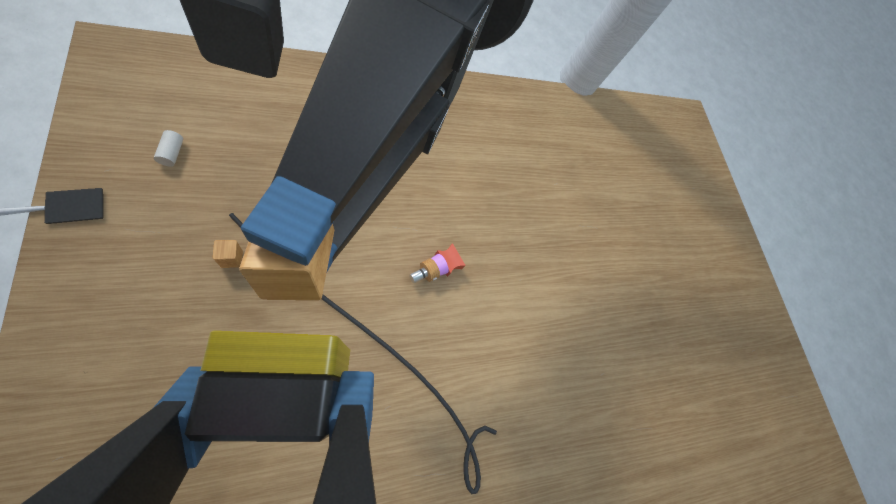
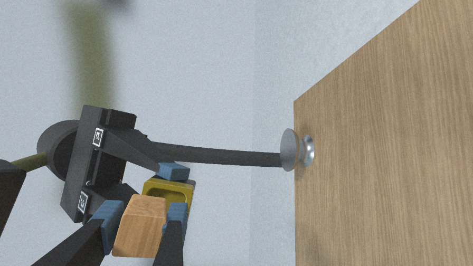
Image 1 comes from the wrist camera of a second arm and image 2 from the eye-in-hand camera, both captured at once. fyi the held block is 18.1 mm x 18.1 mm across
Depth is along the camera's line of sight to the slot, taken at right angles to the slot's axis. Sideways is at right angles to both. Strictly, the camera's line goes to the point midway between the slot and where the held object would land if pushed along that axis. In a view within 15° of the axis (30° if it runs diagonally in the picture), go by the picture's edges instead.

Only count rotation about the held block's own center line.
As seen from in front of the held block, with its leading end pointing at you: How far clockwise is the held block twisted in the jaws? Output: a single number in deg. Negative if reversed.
-11

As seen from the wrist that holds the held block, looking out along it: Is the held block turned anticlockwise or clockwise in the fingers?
Clockwise

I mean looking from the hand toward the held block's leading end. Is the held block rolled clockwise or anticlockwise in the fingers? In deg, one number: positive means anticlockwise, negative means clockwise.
-11

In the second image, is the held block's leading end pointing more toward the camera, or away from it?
Away

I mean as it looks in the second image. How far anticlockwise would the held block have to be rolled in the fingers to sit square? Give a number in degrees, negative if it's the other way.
11
